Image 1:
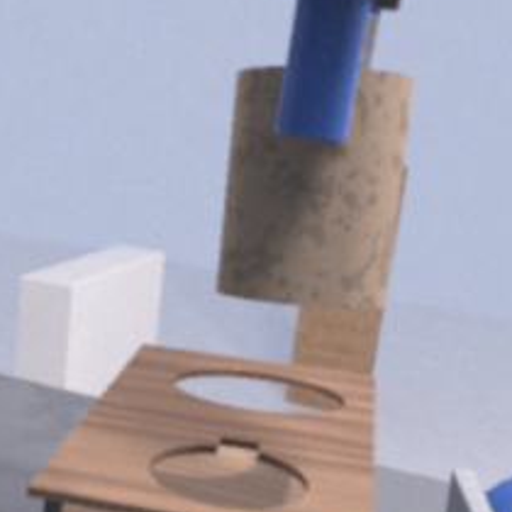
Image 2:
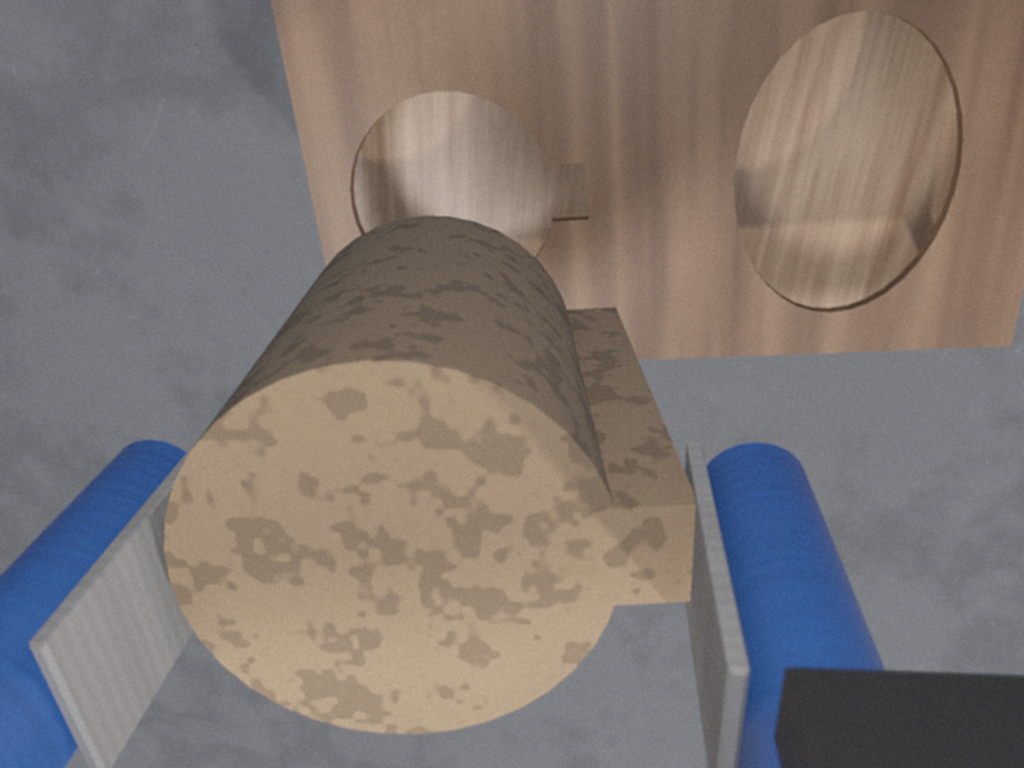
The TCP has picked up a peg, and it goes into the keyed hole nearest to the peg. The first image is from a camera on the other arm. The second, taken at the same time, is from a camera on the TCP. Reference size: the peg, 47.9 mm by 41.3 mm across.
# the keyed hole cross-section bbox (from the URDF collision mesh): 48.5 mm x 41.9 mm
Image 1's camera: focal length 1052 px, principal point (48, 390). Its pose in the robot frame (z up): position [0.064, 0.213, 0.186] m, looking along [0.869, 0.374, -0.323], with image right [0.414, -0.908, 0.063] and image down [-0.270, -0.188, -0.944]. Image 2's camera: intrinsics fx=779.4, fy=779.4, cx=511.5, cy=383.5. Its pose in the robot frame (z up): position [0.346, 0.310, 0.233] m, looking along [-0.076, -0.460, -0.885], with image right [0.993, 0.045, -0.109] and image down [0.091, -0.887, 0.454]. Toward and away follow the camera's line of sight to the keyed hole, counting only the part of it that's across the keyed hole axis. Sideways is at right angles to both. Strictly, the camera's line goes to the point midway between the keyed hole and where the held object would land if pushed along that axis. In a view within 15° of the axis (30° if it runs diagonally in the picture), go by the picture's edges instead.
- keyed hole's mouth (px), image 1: (227, 475)
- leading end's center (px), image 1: (299, 297)
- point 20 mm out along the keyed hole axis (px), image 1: (237, 403)
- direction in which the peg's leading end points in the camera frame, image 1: [-0.06, 0.98, 0.19]
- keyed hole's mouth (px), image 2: (451, 200)
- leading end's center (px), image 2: (438, 349)
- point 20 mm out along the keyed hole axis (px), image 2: (431, 227)
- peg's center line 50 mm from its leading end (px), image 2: (400, 546)
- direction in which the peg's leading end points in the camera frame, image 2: [-0.01, -0.41, 0.91]
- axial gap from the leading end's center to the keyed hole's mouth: 48.4 mm
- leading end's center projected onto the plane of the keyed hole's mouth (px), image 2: (482, 253)
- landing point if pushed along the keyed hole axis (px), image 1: (273, 475)

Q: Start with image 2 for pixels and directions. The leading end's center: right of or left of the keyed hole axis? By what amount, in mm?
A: right, 11.0 mm

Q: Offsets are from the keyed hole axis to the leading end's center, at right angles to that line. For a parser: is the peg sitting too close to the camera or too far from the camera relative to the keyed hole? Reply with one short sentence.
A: It is too far from the camera.

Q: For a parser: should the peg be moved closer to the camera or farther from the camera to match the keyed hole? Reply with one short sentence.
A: It should be moved closer to the camera.

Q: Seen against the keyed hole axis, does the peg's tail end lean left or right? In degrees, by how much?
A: right, 5 degrees

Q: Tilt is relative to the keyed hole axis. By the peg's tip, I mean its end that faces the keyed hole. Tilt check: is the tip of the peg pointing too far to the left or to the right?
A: left

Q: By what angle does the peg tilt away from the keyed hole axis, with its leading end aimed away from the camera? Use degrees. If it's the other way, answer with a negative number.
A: 6

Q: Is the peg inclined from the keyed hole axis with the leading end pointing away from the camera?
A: yes

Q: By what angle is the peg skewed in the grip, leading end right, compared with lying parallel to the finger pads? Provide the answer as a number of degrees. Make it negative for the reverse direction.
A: -7

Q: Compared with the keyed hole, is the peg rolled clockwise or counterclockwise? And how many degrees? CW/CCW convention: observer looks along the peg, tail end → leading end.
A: clockwise, 2 degrees

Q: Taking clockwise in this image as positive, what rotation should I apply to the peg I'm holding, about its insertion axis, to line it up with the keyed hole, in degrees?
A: -2°

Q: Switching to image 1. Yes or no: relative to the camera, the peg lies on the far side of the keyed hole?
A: Yes

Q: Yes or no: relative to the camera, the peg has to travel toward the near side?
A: Yes
